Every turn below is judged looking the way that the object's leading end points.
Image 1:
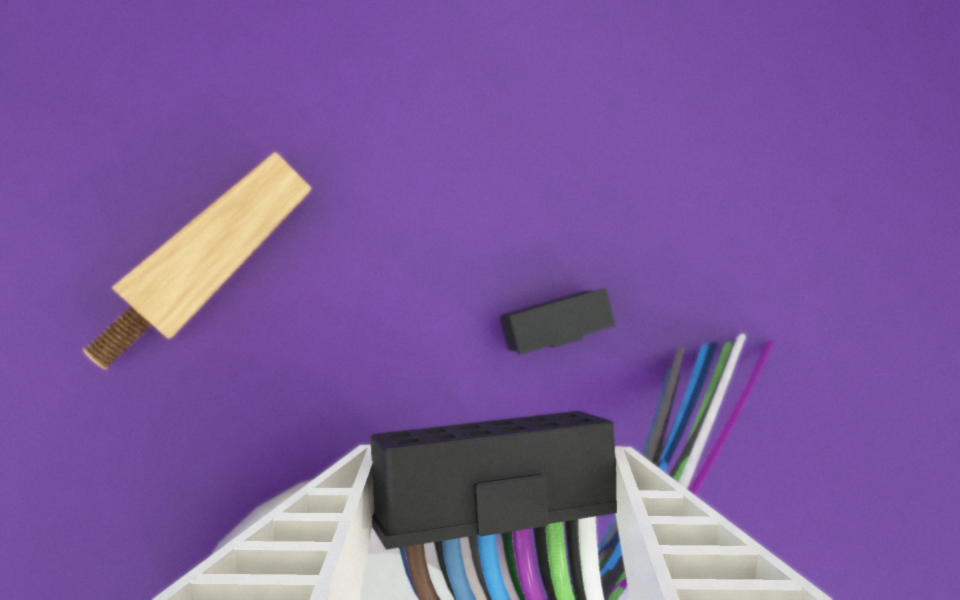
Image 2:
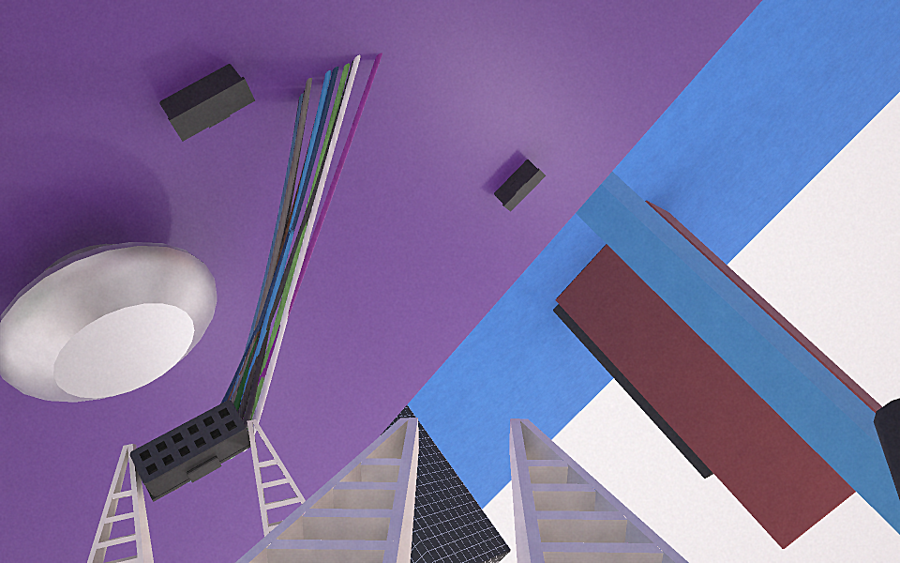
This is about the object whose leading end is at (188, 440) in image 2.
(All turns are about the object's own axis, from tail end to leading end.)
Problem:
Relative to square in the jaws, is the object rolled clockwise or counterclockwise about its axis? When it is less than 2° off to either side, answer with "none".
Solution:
clockwise
